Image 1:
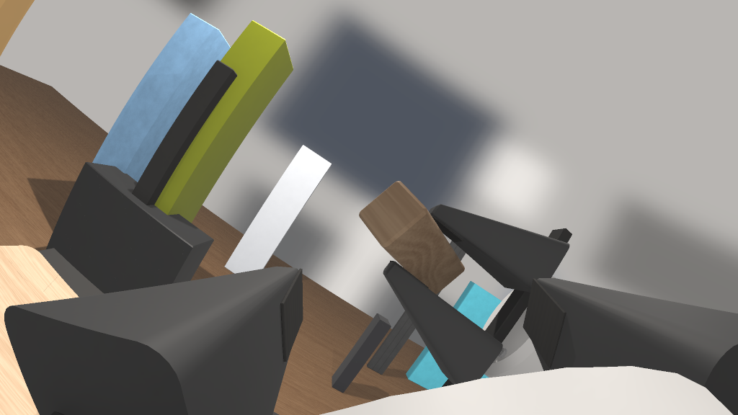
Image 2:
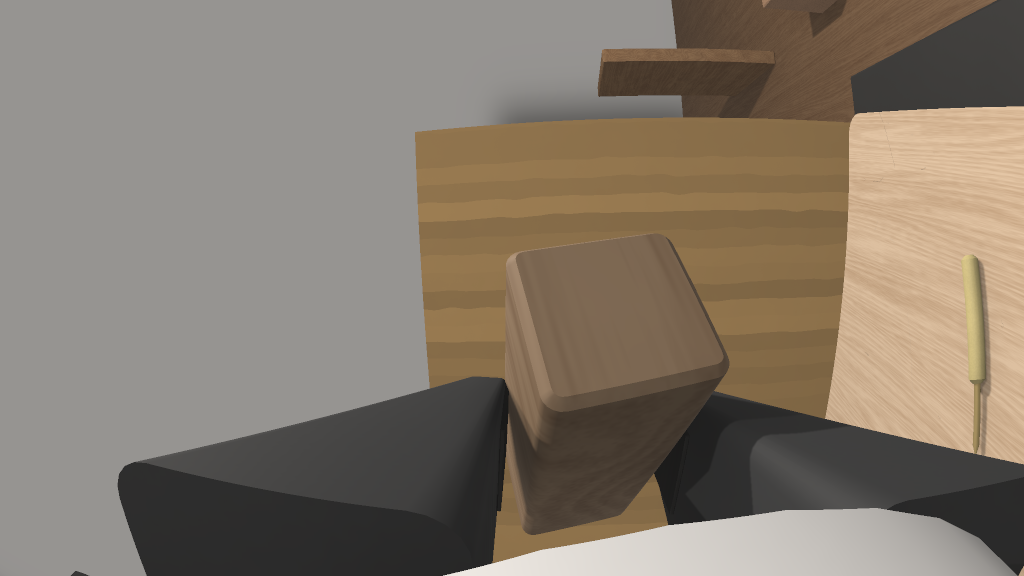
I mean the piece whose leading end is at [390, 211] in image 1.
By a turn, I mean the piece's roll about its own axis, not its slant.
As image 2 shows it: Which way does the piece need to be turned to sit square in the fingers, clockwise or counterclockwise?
Clockwise

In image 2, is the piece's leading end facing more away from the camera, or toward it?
Away

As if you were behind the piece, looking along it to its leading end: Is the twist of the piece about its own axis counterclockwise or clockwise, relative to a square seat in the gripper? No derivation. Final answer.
Counterclockwise

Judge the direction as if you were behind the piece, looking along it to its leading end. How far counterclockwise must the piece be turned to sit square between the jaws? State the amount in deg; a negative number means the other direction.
-15
